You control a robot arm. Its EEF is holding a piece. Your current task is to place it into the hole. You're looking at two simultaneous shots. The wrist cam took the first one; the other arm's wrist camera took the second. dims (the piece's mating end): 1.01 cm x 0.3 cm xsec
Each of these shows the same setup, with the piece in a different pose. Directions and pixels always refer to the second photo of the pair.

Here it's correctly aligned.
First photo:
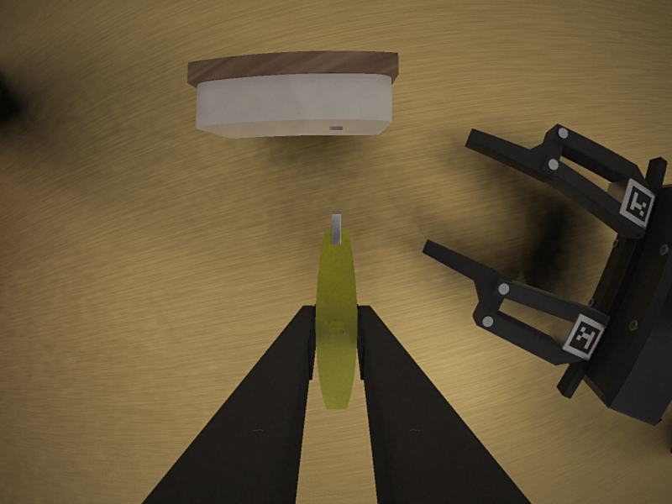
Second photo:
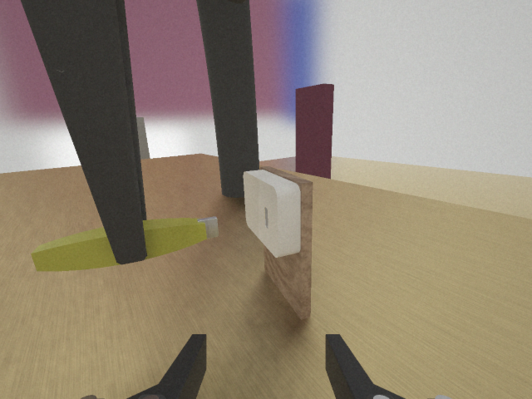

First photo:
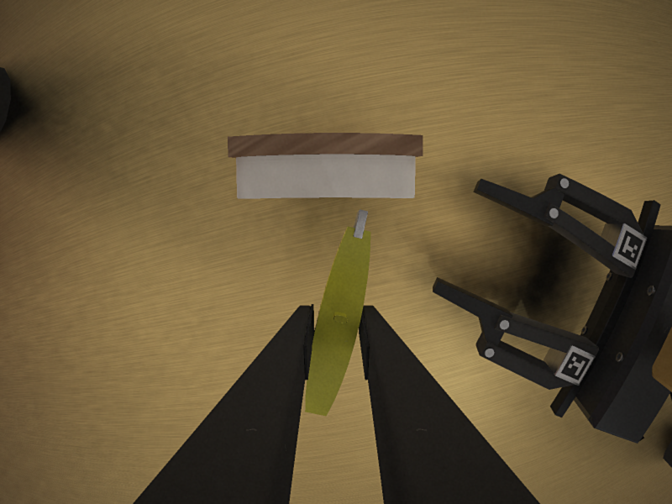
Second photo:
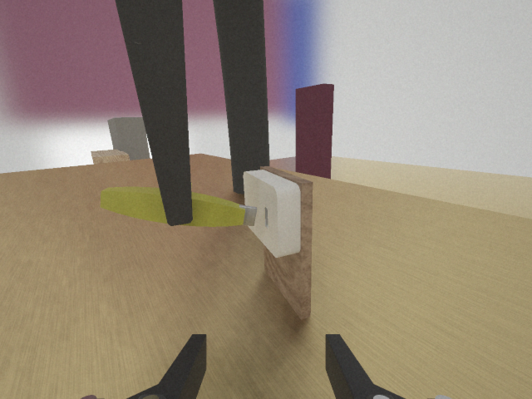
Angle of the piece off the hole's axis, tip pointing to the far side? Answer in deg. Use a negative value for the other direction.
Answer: -7
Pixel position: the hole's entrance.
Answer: [266, 217]
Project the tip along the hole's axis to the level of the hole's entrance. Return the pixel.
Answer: [266, 214]
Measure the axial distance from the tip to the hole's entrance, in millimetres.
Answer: 6.2
